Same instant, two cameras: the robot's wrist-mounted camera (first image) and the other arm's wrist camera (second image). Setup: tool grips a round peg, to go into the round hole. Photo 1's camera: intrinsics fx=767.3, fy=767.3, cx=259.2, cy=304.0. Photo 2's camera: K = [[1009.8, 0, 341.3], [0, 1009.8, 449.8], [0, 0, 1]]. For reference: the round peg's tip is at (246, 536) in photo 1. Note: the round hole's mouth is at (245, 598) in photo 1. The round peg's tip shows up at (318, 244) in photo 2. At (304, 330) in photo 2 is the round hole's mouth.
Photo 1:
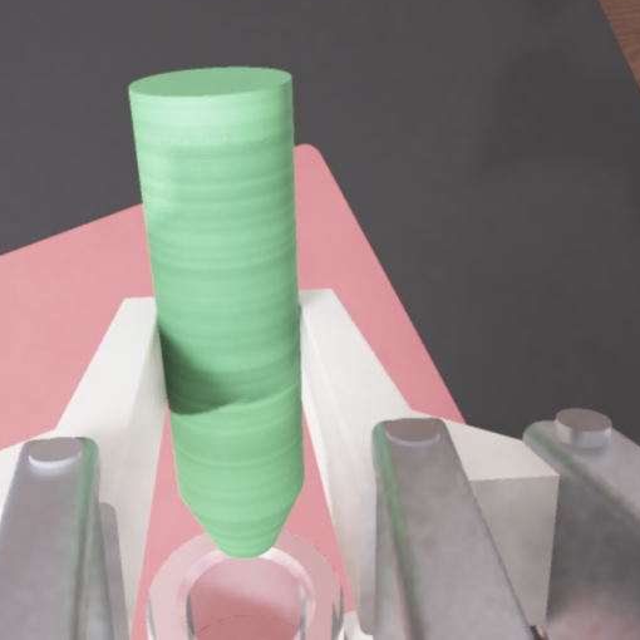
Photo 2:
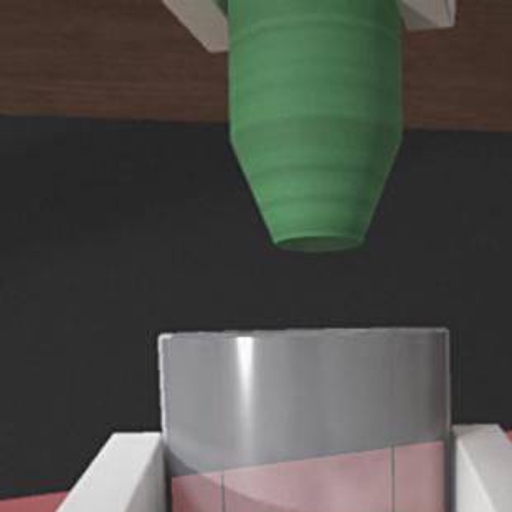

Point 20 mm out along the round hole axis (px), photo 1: (242, 515)
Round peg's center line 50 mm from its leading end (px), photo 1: (224, 261)
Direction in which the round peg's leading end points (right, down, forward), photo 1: [0.05, 0.90, 0.43]
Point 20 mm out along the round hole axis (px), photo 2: (299, 155)
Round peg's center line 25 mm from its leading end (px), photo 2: (314, 33)
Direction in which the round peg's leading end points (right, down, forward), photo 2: [0.02, 1.00, 0.02]
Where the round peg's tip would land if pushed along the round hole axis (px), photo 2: (320, 330)
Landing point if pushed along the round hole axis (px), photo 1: (247, 577)
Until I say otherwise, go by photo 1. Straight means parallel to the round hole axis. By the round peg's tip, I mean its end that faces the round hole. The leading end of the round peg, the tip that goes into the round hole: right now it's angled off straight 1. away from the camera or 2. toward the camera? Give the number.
2
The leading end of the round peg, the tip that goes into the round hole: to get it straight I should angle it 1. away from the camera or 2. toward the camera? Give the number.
1
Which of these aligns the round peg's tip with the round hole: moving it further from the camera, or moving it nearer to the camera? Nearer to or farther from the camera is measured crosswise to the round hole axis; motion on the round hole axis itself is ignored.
Nearer
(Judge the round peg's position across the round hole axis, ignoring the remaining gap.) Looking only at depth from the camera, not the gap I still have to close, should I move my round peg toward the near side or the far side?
Toward the near side.
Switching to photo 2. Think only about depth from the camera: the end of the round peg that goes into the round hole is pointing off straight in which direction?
Toward the camera
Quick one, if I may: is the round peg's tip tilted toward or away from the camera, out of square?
Toward
